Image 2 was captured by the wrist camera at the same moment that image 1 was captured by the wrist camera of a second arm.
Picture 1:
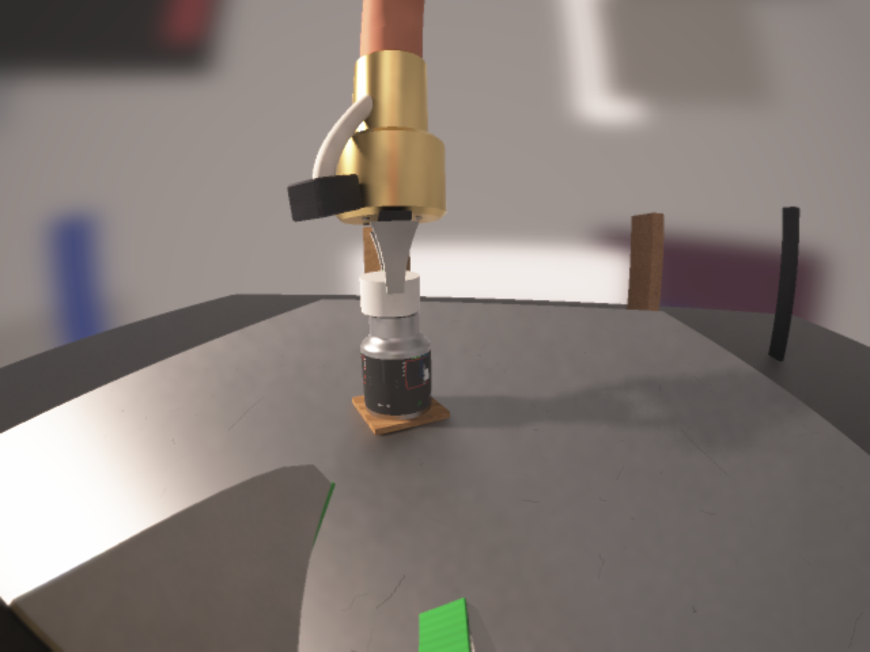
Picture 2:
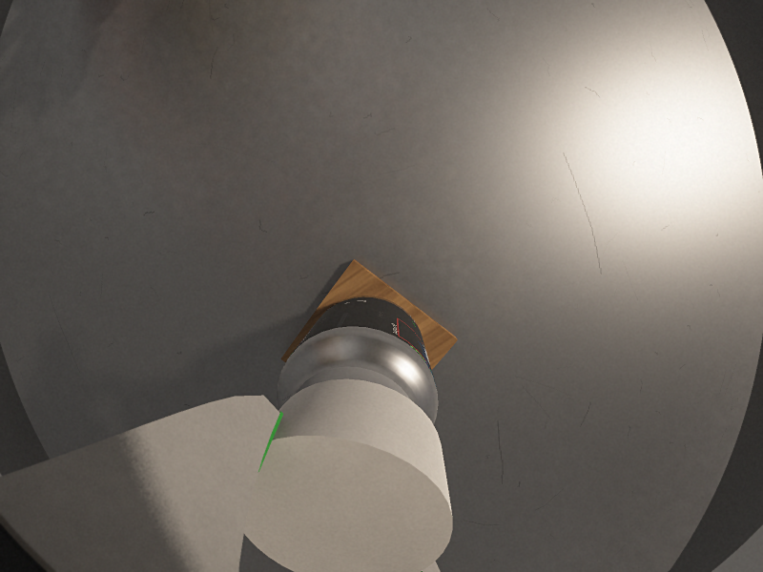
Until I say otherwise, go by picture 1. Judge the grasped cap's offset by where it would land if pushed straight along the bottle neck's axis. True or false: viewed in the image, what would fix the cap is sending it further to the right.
True

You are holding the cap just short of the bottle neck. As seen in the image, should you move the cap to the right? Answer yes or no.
Yes

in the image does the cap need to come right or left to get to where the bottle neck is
right

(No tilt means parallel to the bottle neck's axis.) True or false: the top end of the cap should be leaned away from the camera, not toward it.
True

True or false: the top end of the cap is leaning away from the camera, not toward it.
False

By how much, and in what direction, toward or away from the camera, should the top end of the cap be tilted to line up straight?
5° away from the camera
